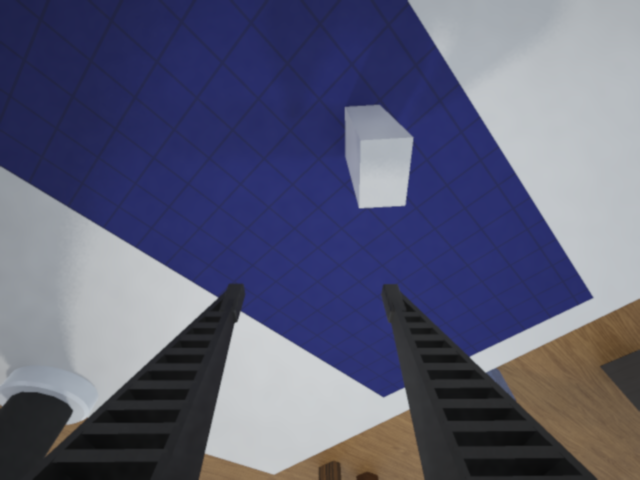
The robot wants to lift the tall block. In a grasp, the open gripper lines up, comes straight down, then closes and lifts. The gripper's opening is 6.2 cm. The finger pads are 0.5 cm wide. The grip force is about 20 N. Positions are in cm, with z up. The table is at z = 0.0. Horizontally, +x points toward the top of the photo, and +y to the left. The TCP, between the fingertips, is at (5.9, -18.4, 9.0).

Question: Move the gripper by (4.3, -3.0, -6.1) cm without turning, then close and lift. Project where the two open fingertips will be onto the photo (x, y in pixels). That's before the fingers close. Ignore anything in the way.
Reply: (311, 151) and (424, 153)

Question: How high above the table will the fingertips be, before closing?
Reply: 3.0 cm

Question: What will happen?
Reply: It's held firmly, and lifts cleanly.
